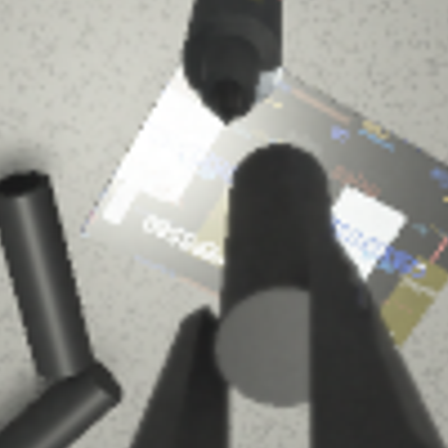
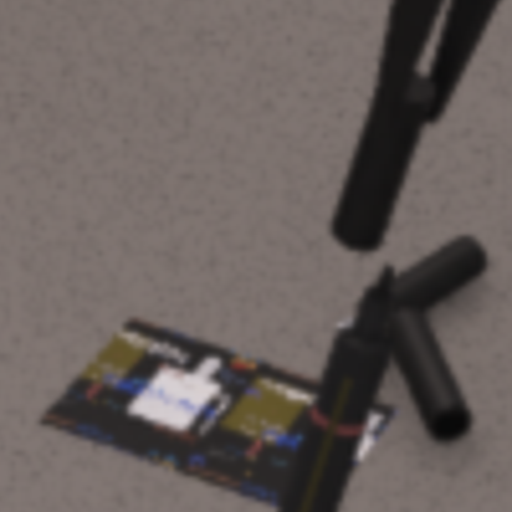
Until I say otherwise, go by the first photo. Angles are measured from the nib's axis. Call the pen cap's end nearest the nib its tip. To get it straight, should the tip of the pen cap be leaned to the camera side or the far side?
Lean it 5° to the camera side.

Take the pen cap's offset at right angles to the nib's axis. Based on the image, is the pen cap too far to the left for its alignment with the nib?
No

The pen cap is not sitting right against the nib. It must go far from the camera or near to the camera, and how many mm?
Near to the camera, by 10.0 mm.

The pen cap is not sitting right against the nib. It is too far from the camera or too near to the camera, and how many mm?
Too far from the camera, by 10.0 mm.
